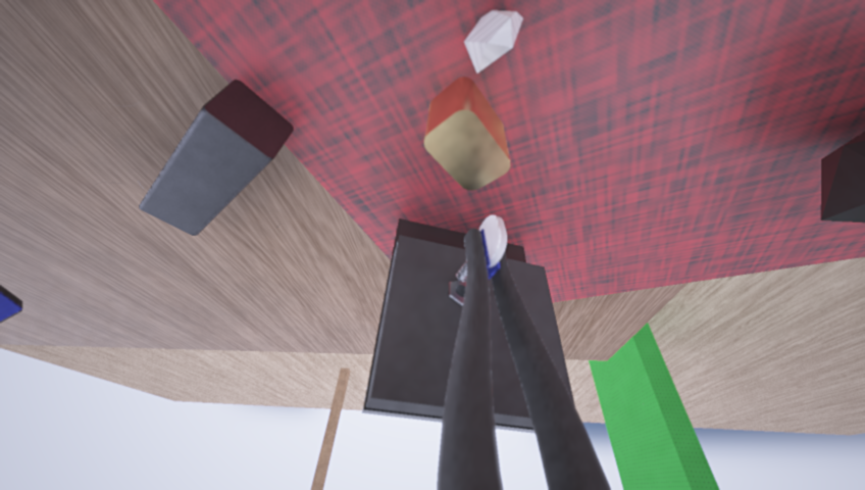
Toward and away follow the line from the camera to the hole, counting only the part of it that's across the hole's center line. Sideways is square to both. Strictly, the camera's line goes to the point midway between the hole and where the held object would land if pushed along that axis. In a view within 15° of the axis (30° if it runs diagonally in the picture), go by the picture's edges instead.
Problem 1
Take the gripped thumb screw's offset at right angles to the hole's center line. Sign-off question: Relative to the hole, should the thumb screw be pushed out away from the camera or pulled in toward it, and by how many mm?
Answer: In toward the camera, 4.3 mm

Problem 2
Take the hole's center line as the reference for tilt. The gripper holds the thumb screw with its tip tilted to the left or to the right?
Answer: The tip is tilted to the left.

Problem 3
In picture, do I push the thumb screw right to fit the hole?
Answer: Yes

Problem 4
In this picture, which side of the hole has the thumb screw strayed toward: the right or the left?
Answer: It has strayed toward the left.

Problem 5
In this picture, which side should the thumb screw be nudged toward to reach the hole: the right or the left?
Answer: It should be nudged toward the right.

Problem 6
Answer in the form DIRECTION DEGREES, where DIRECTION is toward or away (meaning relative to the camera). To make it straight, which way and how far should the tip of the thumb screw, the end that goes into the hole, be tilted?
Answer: away 12
